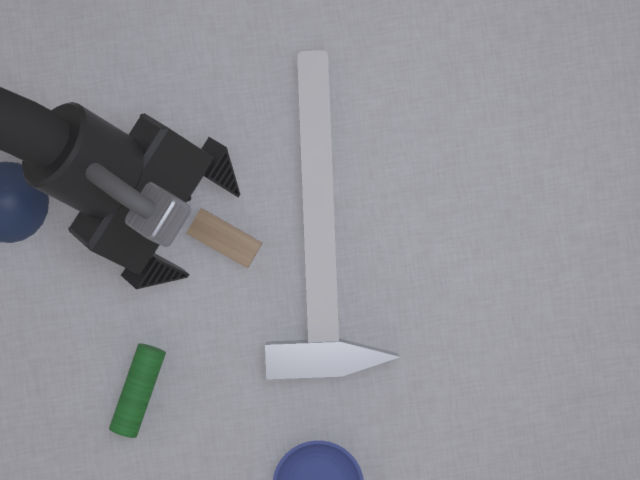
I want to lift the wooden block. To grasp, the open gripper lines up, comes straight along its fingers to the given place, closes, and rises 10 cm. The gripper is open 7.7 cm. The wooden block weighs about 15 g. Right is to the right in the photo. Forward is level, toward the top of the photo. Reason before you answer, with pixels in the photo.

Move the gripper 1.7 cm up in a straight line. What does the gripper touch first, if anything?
Path of the gripper's tip: (210, 233) to (207, 232)
Height above the table: 1.8 cm to 3.6 cm
Nothing is in the way.
Answer: Nothing
